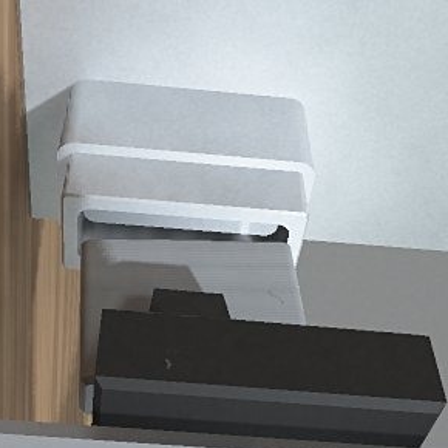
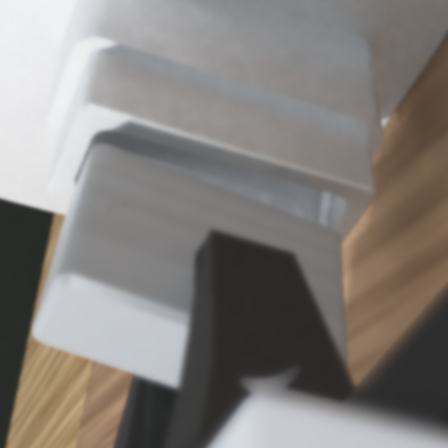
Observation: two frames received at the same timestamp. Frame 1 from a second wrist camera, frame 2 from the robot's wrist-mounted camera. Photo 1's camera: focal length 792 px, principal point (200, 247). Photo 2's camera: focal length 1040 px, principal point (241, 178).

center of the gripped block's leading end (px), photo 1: (184, 257)
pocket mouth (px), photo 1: (182, 243)
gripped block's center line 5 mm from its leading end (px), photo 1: (187, 282)
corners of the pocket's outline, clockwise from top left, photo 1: (77, 208), (291, 225), (278, 275), (77, 260)
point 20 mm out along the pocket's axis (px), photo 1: (179, 336)
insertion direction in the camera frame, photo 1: [0.00, -0.70, 0.72]
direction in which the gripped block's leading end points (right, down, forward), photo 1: [-0.08, -0.78, 0.62]
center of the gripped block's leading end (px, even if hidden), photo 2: (207, 214)
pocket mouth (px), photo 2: (212, 194)
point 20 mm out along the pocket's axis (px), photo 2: (210, 316)
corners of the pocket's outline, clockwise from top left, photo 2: (96, 125), (353, 200), (314, 256), (69, 189)
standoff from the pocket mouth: 4 mm
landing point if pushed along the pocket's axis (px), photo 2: (208, 195)
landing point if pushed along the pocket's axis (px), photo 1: (185, 242)

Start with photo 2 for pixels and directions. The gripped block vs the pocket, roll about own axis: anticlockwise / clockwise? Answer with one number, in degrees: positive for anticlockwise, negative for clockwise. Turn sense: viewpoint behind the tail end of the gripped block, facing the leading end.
-1

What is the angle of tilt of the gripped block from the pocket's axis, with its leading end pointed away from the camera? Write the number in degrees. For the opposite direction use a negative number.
8

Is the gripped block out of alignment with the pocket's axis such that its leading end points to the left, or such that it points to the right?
right

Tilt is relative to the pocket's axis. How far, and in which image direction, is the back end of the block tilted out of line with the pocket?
3° to the left

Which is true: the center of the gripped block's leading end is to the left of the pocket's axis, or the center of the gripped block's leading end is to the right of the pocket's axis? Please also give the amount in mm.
left, 1 mm

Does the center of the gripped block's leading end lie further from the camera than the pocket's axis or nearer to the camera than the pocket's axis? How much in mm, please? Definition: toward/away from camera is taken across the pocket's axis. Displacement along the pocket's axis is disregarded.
0 mm
